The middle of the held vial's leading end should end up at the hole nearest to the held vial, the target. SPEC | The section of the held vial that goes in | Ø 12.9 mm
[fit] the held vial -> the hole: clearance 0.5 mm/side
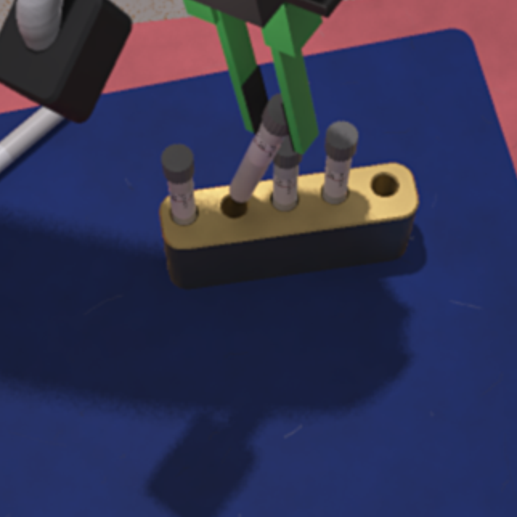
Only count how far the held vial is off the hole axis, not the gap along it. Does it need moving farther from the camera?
No.

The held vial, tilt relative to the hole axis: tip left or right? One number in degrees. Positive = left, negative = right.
12

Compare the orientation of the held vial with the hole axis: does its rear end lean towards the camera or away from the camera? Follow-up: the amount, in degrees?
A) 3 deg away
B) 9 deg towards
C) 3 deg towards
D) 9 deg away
B

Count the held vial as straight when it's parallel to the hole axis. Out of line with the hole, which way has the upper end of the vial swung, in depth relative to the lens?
Toward the lens

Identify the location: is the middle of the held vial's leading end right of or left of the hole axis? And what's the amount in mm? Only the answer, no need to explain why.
3.4 mm right

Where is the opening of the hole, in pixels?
(234, 205)

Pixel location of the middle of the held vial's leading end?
(240, 191)

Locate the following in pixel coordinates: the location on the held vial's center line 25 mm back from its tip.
(250, 173)

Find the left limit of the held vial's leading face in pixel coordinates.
(229, 190)

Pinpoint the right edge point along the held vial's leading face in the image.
(250, 191)

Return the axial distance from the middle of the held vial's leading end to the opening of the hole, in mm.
8.0

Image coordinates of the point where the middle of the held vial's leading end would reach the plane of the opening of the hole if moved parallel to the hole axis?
(240, 198)

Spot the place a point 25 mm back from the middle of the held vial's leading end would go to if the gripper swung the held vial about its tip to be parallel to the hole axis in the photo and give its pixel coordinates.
(239, 166)

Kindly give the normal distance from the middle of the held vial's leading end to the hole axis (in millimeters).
5.3
